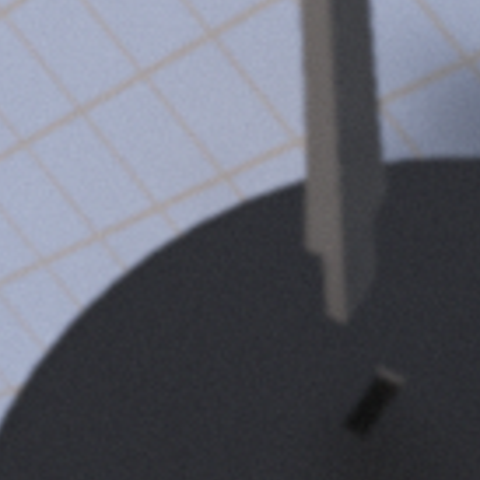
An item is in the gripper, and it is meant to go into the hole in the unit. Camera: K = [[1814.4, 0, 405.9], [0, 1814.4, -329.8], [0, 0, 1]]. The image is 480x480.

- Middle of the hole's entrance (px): [371, 401]
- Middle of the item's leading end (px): [352, 297]
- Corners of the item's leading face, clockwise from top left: [357, 271], [375, 278], [346, 324], [327, 317]
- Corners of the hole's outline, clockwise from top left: [378, 370], [401, 381], [364, 434], [340, 422]
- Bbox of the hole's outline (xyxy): [340, 370, 401, 434]
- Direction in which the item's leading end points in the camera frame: [0.02, 0.87, 0.50]
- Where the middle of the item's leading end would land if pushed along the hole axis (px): [355, 356]
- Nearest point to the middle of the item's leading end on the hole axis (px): [368, 342]

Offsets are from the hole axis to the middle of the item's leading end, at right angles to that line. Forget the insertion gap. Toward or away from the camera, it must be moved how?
Toward the camera

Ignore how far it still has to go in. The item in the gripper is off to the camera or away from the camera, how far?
Away from the camera, 3.9 mm.

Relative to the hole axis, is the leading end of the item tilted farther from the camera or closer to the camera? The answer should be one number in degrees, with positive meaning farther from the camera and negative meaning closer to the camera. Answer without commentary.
0

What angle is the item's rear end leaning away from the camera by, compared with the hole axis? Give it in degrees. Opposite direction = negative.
0

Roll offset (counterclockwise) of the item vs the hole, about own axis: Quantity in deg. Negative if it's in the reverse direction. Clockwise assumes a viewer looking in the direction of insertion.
5

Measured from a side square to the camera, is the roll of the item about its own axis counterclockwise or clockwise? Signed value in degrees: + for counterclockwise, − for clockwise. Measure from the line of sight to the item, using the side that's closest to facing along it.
-30
